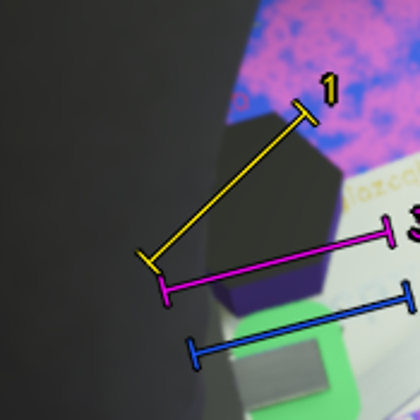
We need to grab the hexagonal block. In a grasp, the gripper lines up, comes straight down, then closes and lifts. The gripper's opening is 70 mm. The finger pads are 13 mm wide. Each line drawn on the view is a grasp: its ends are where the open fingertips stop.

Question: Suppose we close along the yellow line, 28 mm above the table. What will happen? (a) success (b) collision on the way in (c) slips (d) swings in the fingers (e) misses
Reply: a
